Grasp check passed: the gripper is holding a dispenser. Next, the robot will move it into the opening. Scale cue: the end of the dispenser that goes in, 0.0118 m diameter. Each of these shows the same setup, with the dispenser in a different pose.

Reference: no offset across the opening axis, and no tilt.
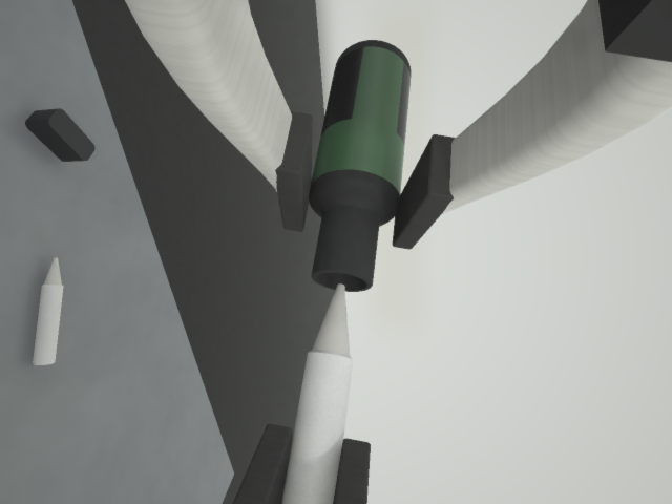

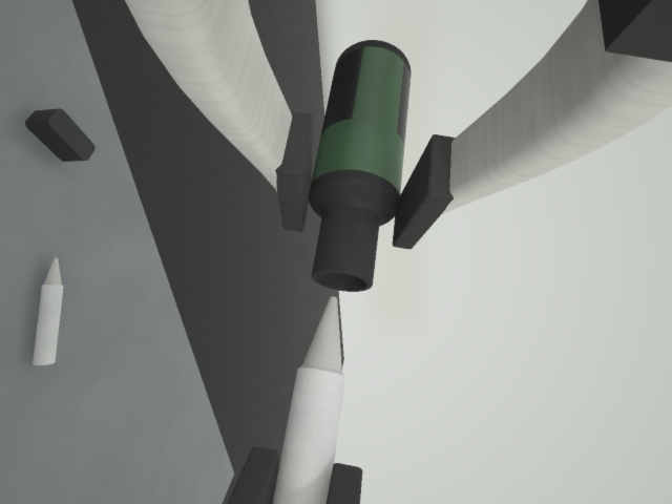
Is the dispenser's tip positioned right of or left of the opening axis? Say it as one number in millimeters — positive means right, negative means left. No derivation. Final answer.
-1.8
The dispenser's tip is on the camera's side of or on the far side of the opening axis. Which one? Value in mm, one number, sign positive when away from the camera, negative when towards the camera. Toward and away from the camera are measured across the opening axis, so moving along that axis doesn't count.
-2.2
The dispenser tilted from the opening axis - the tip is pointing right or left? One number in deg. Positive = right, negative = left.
0
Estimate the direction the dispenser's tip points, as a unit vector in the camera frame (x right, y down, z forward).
[0.16, -0.89, 0.42]
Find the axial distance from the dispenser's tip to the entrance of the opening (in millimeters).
6.3 mm

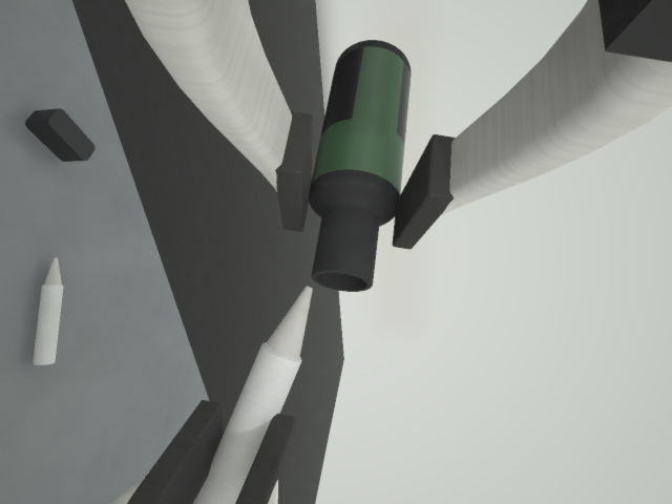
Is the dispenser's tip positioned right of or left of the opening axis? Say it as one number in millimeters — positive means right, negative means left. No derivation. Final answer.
-10.2
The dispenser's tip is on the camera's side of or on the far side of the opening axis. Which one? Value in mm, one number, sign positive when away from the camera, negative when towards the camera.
1.5
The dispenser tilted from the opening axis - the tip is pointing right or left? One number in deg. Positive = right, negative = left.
13
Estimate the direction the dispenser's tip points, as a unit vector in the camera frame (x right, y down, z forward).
[0.39, -0.92, 0.08]
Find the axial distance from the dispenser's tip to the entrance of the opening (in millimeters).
3.0 mm

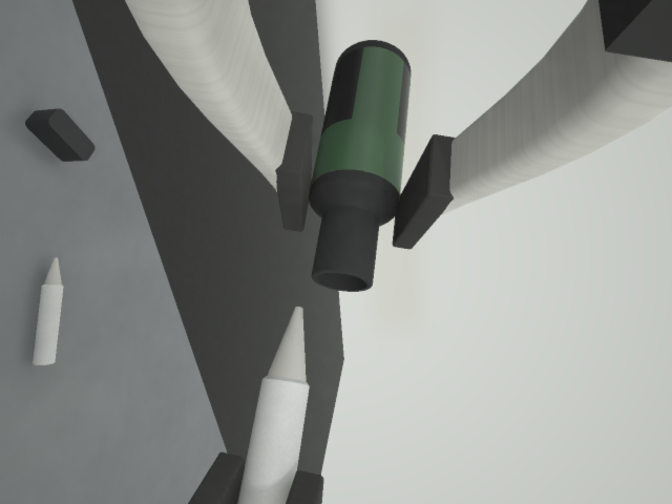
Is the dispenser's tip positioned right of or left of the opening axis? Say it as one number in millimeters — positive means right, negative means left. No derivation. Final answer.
-12.3
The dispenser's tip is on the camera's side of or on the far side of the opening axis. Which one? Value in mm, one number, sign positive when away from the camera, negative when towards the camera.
1.7
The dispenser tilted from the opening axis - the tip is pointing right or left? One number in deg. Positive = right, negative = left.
-1
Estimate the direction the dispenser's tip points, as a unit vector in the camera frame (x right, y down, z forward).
[0.14, -0.90, 0.40]
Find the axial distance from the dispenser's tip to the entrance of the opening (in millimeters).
10.4 mm

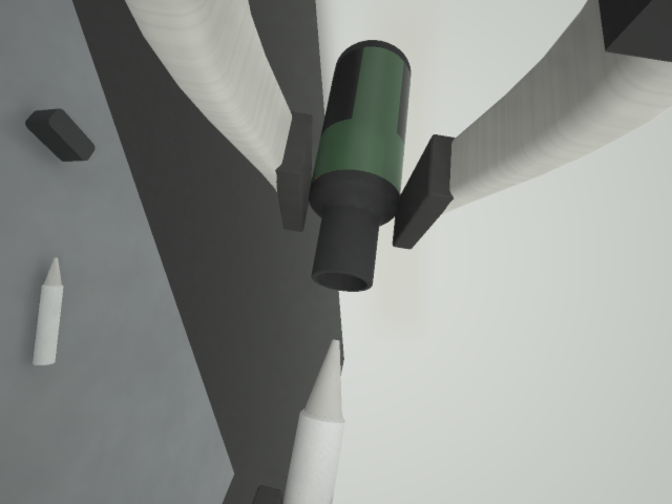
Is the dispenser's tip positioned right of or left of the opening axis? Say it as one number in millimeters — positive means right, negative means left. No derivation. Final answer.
1.0
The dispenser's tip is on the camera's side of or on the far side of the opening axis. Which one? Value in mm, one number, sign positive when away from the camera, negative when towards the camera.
4.4
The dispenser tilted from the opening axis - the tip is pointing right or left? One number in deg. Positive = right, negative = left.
2
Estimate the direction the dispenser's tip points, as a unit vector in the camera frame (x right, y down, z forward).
[0.19, -0.95, 0.25]
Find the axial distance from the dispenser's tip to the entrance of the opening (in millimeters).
18.2 mm
